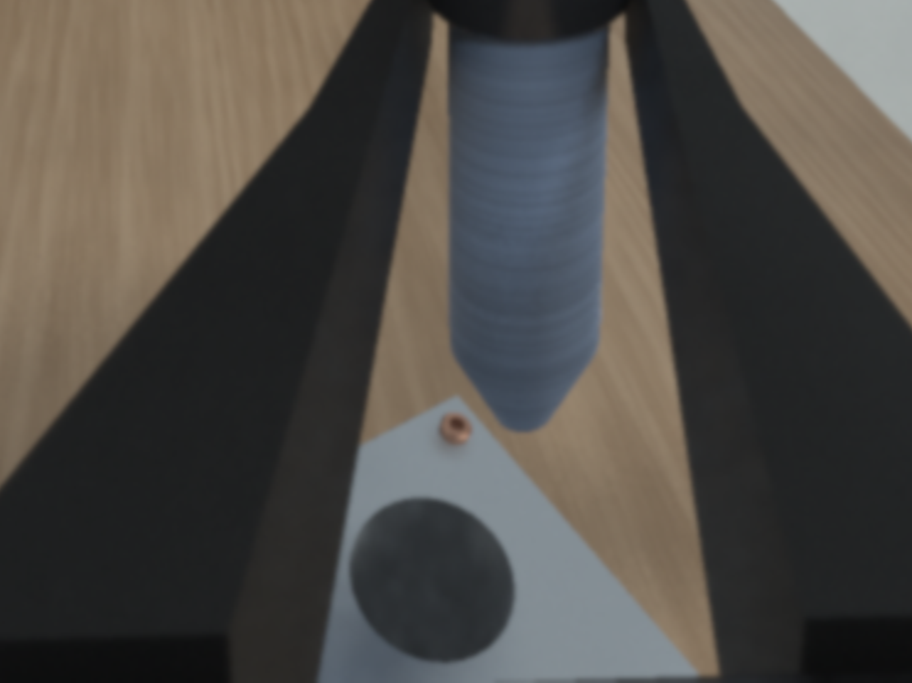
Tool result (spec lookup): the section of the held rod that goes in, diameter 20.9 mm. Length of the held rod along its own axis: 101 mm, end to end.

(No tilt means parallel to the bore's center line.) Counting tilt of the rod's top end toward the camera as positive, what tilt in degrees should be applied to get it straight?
-4°
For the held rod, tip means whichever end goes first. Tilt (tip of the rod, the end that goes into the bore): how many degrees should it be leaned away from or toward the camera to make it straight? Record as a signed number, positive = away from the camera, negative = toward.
-4°
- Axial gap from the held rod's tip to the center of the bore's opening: 16 mm
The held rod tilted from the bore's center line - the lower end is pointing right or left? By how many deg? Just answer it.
Right, 18°
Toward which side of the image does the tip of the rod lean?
Right
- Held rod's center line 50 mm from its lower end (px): (528, 92)
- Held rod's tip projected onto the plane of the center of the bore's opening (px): (487, 495)
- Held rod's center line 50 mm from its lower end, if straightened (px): (647, 112)
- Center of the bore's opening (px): (433, 574)
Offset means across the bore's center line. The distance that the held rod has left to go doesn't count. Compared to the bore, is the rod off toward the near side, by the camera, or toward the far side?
Toward the far side, 15 mm.
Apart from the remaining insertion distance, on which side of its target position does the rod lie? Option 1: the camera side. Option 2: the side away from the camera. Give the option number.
2
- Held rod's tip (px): (523, 409)
